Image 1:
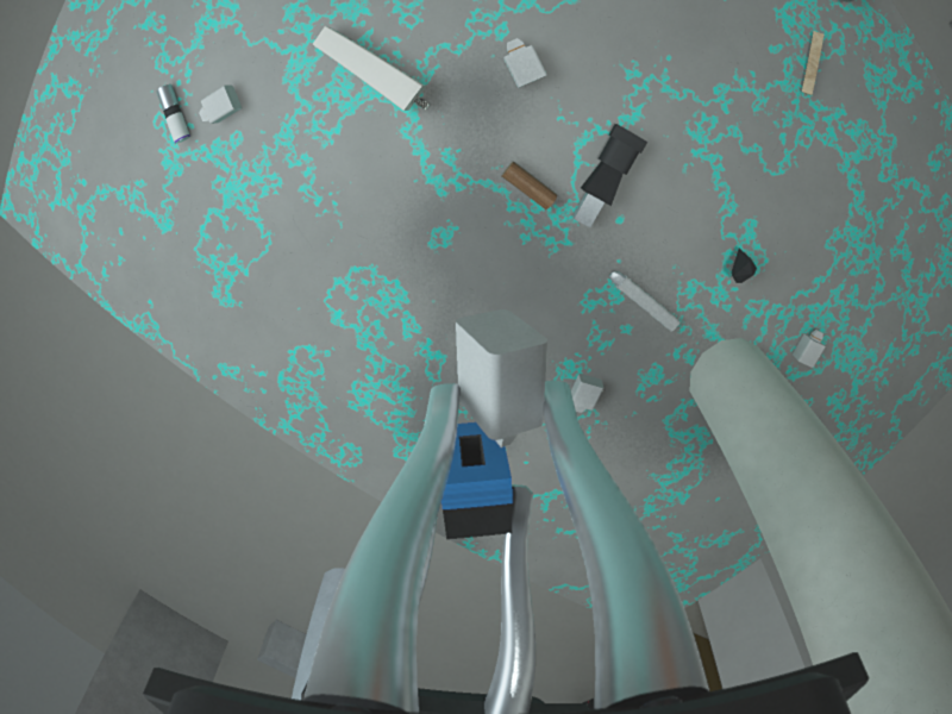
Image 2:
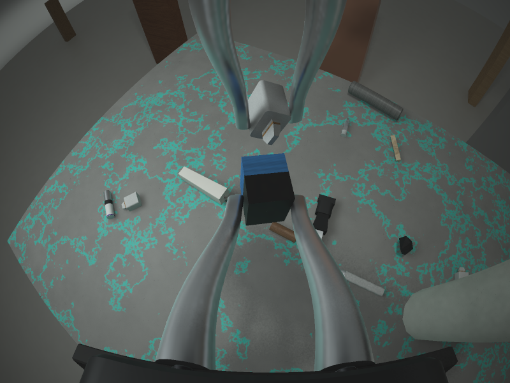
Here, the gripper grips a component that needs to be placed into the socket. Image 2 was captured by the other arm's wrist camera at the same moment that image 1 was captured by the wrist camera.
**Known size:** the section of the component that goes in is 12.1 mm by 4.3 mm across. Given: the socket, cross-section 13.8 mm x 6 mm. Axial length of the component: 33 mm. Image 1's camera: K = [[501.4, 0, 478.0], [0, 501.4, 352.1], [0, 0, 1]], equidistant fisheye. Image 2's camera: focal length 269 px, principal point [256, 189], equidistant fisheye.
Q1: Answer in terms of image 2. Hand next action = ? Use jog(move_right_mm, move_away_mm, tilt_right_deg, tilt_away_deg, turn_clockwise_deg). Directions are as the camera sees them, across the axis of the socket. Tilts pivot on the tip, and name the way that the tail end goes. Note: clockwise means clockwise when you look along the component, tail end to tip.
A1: jog(-9.4, 7.8, -2, 0, 20)

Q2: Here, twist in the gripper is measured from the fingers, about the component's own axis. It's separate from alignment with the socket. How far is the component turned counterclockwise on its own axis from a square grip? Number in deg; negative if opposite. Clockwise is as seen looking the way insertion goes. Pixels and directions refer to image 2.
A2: 26.7

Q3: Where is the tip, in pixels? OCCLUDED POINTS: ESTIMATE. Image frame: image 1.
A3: [499, 438]

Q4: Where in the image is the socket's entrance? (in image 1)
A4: [471, 450]

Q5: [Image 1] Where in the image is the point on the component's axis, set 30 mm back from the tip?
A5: [499, 340]

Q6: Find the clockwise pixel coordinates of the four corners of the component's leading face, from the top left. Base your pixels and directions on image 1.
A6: [488, 431], [497, 429], [510, 444], [501, 447]

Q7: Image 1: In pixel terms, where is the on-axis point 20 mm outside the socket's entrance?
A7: [467, 395]

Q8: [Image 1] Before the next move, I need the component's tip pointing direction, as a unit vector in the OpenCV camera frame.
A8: [0.02, 0.88, 0.47]

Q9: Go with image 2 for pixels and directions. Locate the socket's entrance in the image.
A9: [260, 170]

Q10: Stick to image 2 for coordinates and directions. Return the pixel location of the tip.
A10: [273, 140]

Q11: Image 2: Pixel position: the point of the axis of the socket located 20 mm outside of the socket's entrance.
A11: [254, 139]

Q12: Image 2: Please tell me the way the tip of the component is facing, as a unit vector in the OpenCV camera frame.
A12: [0.12, 0.89, -0.44]

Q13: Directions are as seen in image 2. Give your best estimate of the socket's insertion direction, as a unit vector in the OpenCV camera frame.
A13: [0.15, 0.89, -0.43]

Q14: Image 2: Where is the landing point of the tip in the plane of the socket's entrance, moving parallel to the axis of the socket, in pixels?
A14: [277, 158]

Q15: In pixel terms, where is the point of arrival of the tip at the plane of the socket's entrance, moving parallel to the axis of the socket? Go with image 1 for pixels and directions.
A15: [500, 468]

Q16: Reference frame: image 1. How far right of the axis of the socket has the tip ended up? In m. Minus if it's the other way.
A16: 0.0081

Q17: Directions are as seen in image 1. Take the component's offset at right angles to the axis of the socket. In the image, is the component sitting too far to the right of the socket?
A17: Yes
